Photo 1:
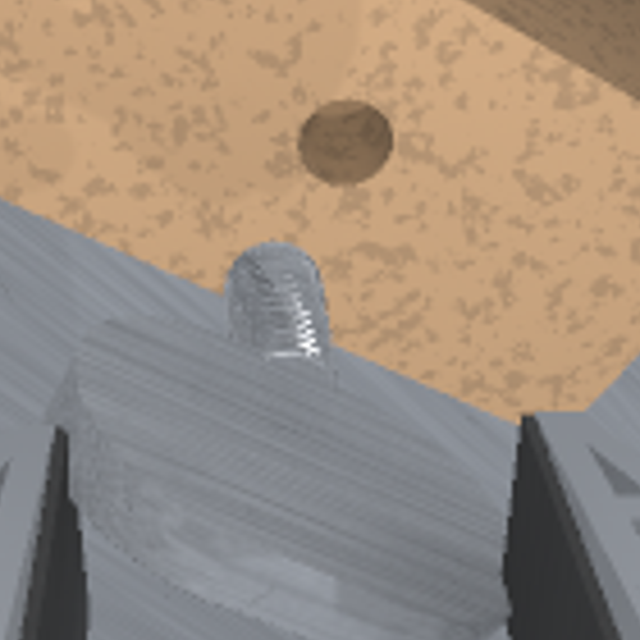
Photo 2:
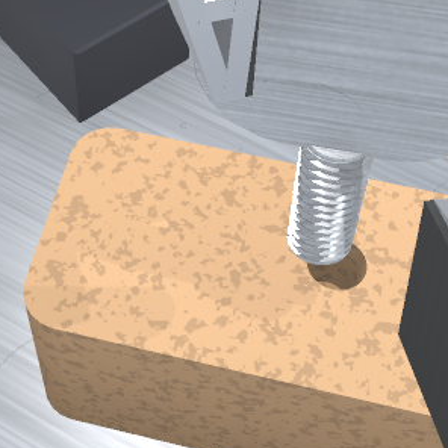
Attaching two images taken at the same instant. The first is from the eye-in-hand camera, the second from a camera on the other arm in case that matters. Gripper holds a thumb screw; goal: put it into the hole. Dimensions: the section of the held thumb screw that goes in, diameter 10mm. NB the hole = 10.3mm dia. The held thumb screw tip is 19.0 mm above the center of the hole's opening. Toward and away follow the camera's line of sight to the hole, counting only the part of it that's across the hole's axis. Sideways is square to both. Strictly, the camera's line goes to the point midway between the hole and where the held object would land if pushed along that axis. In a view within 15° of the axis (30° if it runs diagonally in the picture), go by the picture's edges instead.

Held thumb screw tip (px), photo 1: (273, 284)
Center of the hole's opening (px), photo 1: (345, 143)
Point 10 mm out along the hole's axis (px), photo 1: (352, 192)
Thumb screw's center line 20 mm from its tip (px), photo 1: (283, 387)
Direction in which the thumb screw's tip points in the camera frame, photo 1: [-0.04, -0.58, 0.81]
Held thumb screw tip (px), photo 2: (319, 241)
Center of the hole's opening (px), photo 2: (336, 263)
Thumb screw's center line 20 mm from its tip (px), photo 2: (337, 147)
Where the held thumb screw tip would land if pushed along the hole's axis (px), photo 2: (300, 299)
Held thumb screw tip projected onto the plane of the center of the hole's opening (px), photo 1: (268, 185)
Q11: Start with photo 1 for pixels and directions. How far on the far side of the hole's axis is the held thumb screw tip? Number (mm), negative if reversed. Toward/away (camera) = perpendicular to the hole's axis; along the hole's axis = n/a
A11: +4.1
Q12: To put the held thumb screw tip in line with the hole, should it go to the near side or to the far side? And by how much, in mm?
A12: 4.1 mm to the near side
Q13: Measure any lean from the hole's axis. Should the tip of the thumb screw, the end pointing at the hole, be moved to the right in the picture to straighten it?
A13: Yes
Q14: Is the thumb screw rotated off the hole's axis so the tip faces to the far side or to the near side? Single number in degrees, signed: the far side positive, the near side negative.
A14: +8
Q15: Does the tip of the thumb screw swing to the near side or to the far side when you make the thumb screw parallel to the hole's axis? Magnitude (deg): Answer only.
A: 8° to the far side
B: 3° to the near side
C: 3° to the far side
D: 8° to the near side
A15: D
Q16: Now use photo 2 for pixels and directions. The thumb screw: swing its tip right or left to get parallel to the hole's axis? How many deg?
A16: 4° left
